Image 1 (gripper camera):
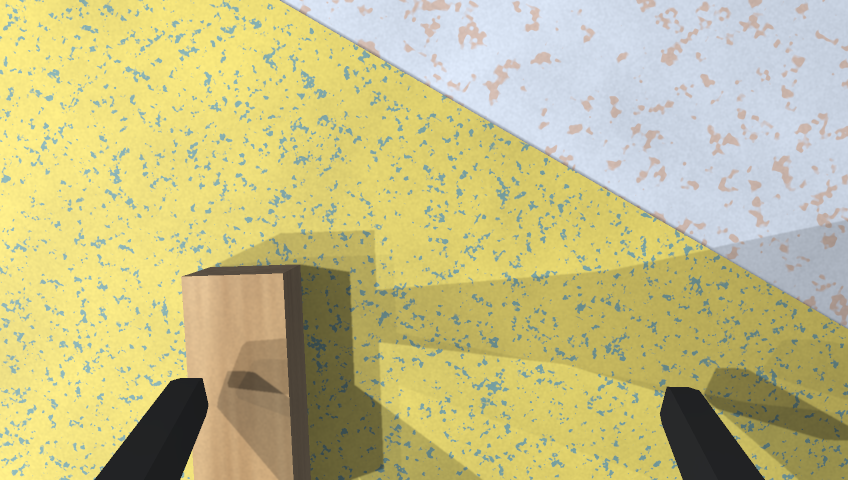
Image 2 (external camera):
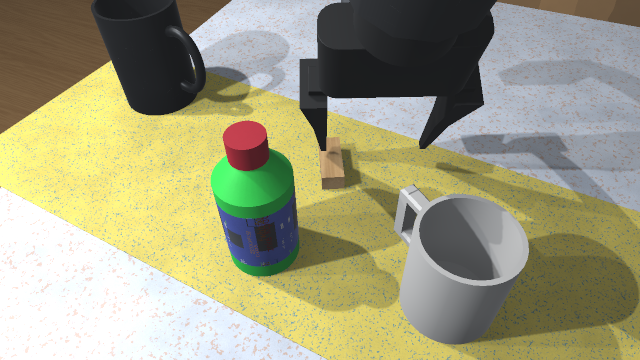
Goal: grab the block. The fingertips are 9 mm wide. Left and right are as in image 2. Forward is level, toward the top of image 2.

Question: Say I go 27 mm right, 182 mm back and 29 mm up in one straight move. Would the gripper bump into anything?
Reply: Yes.
